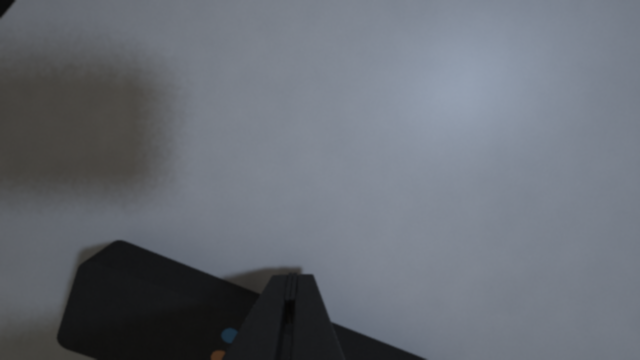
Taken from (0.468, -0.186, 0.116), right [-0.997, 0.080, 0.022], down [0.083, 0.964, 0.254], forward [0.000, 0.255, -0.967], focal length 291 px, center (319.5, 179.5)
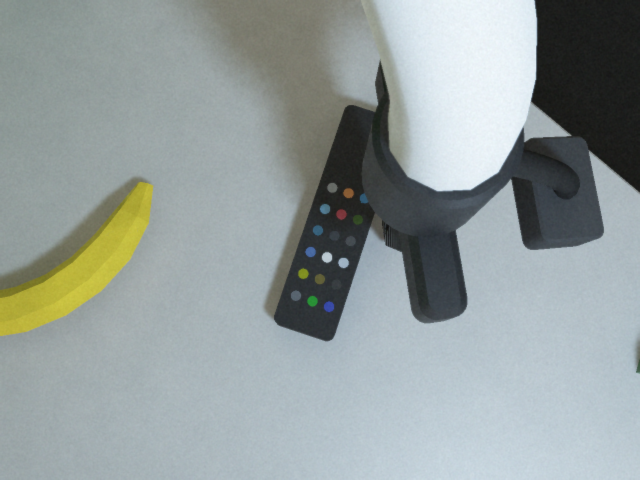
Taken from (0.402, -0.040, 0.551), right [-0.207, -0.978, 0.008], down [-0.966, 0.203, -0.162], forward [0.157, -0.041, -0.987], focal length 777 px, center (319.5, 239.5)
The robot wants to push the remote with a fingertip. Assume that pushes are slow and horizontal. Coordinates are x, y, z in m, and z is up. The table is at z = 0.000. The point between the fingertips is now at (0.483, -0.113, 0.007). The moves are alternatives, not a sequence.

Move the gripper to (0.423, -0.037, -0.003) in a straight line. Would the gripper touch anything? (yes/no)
yes

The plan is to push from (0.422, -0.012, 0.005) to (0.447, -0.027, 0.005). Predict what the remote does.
It slides along with almost no turn.

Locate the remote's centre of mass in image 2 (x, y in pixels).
(339, 222)

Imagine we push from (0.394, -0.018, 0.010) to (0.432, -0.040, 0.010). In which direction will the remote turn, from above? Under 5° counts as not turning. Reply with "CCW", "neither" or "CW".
neither

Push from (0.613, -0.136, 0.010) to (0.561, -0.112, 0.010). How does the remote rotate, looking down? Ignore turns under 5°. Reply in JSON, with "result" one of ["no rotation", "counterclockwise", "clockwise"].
{"result": "no rotation"}

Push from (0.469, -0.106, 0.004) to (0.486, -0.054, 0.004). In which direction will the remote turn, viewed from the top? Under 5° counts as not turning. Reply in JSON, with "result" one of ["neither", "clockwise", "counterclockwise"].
{"result": "clockwise"}

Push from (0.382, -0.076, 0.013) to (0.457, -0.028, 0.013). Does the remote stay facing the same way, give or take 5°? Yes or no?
No

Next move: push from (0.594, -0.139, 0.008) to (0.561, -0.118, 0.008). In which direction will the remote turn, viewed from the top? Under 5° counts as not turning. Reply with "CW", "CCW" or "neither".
neither

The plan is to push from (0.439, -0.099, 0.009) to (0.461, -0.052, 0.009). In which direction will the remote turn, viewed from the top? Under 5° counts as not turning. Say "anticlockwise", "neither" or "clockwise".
clockwise

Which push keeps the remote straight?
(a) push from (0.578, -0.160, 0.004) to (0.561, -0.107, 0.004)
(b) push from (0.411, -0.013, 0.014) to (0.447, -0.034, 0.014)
(b)
